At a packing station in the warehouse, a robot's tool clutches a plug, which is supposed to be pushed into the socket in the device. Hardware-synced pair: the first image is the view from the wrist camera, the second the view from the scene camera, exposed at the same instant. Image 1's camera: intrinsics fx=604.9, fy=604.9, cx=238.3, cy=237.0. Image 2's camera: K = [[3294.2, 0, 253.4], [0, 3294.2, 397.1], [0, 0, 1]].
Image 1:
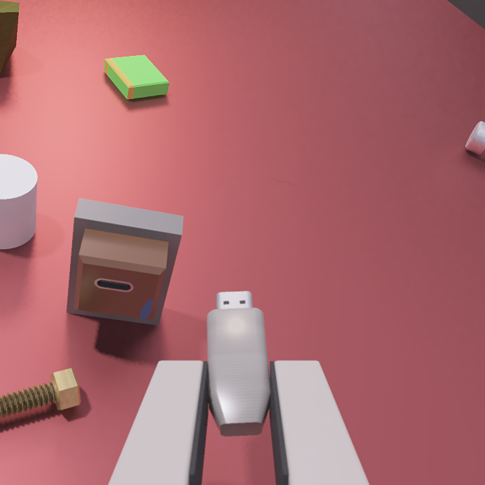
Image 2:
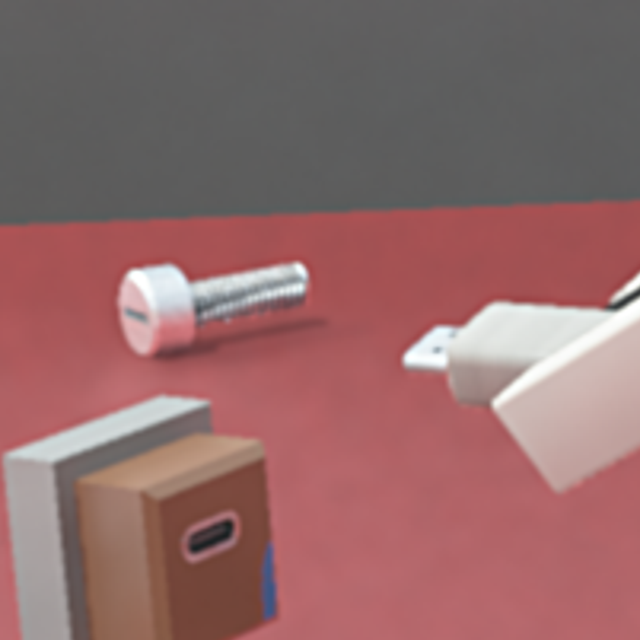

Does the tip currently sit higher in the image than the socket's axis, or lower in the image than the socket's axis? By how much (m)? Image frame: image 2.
Higher, 0.023 m
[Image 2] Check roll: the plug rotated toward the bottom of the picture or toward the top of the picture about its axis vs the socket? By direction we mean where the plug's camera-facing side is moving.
Down
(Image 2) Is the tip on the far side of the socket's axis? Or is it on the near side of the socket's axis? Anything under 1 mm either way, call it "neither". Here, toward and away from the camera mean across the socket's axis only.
Far side
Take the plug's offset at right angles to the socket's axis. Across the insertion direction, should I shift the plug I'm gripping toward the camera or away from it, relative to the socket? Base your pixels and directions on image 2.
I should shift it toward the camera.
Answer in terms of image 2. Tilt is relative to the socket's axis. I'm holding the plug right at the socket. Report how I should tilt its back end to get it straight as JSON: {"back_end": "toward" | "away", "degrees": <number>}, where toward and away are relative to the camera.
{"back_end": "toward", "degrees": 2.1}
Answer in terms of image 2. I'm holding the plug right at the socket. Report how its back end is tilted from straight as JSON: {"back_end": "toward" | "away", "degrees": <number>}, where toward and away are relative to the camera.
{"back_end": "away", "degrees": 2.1}
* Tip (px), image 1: (233, 294)
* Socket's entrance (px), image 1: (114, 285)
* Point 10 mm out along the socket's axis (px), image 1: (108, 316)
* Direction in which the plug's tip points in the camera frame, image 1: [-0.05, -0.71, 0.70]
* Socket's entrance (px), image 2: (211, 536)
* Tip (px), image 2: (422, 350)
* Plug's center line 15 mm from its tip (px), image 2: (537, 359)
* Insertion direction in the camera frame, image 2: [-0.78, -0.08, 0.62]
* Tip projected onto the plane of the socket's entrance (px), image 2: (347, 343)
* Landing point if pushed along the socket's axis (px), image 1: (233, 261)
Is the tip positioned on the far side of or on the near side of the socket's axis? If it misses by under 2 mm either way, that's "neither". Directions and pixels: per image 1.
Near side
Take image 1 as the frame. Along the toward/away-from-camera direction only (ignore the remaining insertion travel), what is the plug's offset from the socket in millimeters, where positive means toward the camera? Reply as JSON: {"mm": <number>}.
{"mm": 12}
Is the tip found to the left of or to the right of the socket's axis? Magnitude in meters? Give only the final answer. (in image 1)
Right, 0.029 m
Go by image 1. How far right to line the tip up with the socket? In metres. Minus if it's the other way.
-0.029
